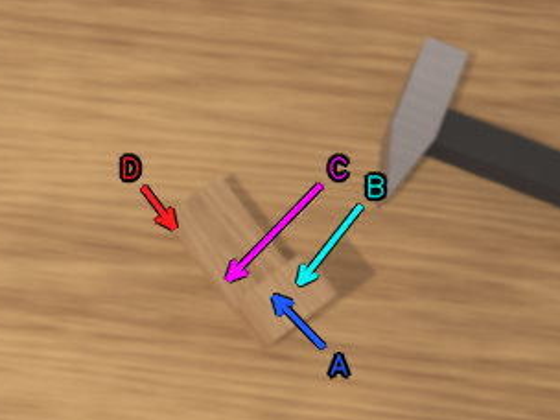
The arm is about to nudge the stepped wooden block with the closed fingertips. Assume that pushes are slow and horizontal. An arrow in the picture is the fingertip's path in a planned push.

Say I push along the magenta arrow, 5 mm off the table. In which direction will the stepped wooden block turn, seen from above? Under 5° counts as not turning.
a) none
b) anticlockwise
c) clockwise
b
